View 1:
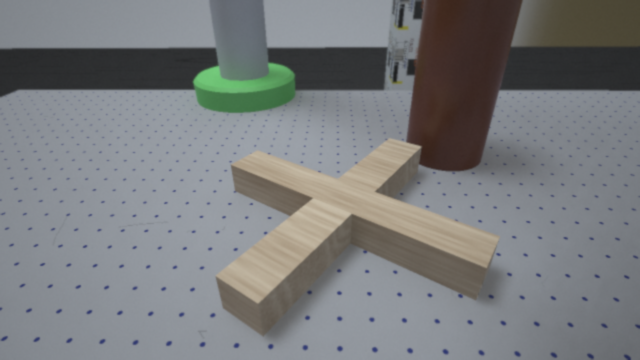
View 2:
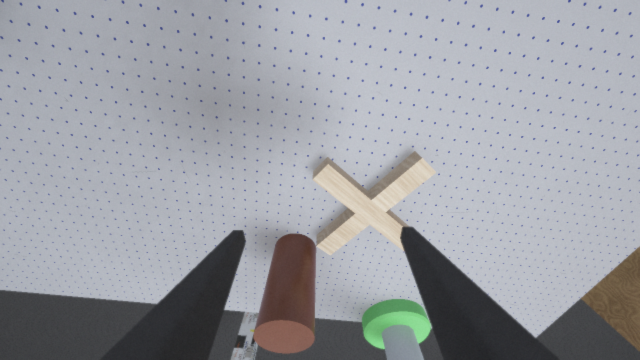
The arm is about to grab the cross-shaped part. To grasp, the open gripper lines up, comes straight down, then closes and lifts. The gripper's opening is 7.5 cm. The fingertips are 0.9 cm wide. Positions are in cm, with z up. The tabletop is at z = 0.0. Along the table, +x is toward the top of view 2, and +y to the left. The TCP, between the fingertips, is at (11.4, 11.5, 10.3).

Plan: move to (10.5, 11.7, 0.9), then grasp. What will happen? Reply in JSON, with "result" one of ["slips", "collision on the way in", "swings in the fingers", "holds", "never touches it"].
{"result": "slips"}

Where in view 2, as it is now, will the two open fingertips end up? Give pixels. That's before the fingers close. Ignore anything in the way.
(276, 169) and (361, 167)
